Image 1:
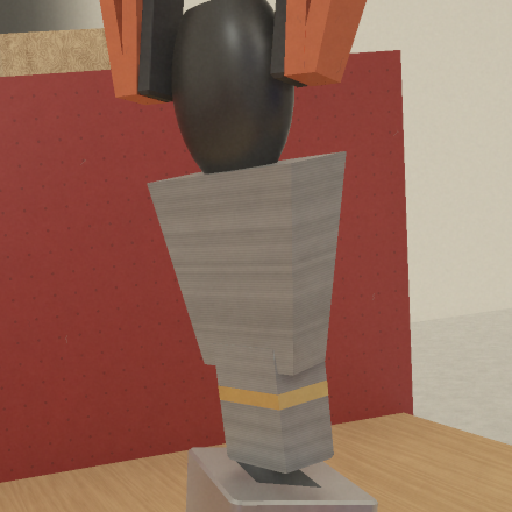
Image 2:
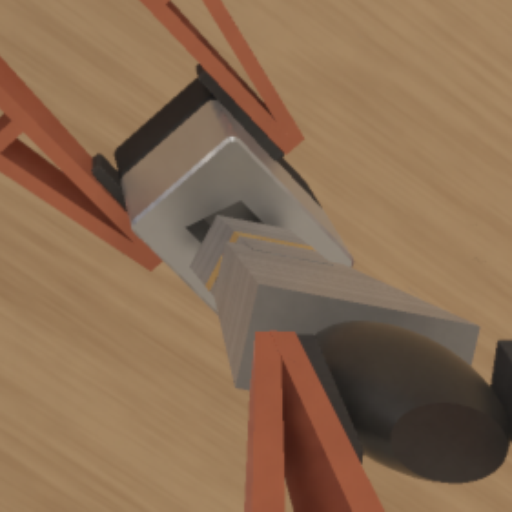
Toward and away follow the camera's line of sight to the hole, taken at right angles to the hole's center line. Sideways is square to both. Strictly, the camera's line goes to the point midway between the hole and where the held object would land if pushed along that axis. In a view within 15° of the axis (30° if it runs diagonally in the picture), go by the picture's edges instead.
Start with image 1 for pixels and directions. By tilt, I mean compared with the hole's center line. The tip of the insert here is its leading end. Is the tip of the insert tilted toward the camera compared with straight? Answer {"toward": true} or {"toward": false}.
{"toward": false}
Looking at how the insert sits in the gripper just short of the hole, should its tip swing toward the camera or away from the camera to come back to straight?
Its tip should swing 8° toward the camera.
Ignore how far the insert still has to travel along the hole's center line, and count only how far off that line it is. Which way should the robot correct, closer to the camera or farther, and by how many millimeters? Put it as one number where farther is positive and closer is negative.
+1 mm
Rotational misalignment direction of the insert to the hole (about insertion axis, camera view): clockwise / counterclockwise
counterclockwise
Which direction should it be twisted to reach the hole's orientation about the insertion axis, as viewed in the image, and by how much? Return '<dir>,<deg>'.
clockwise,33
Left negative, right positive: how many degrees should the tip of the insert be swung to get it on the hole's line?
-9°
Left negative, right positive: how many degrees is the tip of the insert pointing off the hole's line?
9°
